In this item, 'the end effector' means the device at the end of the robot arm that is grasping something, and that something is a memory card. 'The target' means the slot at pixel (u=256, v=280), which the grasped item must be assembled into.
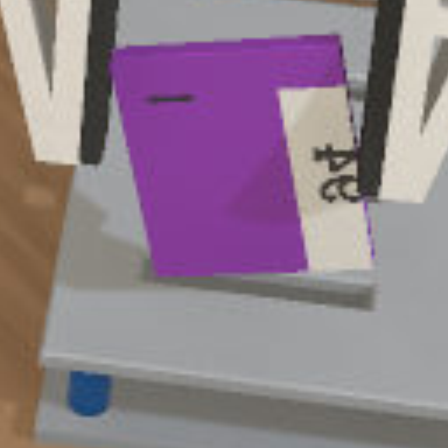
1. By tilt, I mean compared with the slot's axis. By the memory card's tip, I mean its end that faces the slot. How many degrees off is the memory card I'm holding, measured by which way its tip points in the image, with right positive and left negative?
13°
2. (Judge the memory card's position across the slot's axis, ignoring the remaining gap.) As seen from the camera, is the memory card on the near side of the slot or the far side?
near
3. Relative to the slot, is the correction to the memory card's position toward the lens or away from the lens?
Away from the lens
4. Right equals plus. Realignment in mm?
-1 mm
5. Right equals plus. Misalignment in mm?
1 mm
